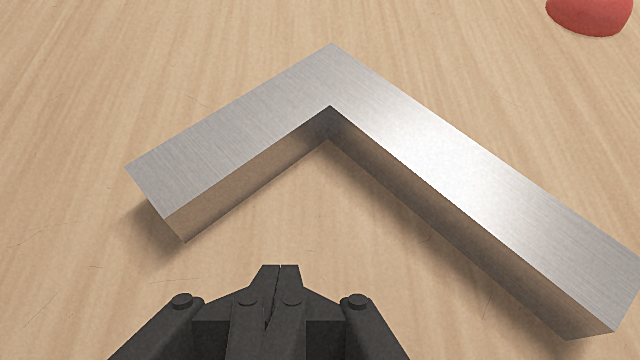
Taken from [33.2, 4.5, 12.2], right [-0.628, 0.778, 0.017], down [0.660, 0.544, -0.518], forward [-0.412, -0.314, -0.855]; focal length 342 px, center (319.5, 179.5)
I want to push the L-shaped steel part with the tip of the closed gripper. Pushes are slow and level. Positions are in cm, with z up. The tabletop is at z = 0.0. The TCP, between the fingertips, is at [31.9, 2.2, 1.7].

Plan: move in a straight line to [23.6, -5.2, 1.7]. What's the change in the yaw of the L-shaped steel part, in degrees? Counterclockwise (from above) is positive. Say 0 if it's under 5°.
-39
